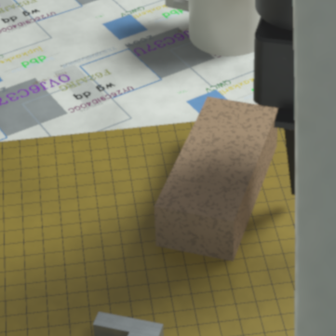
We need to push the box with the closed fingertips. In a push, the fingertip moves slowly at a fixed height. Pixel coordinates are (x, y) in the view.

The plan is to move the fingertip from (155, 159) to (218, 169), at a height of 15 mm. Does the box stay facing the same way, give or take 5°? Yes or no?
No

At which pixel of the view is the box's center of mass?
(219, 174)
